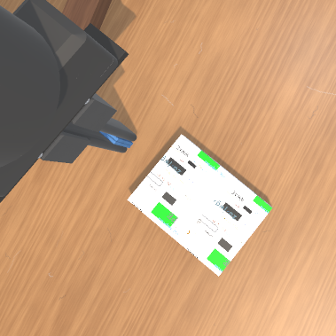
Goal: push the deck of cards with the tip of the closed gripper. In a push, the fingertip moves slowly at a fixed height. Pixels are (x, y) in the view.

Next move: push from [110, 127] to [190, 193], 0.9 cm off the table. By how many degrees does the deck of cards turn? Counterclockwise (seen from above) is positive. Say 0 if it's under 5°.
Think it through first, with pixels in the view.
In the view, it goes mostly right.
The center of mass is at [201, 203].
The push's line passes through the center of mass.
Pushing right, through the center of mass, slides it with almost no turn.
Answer: 0
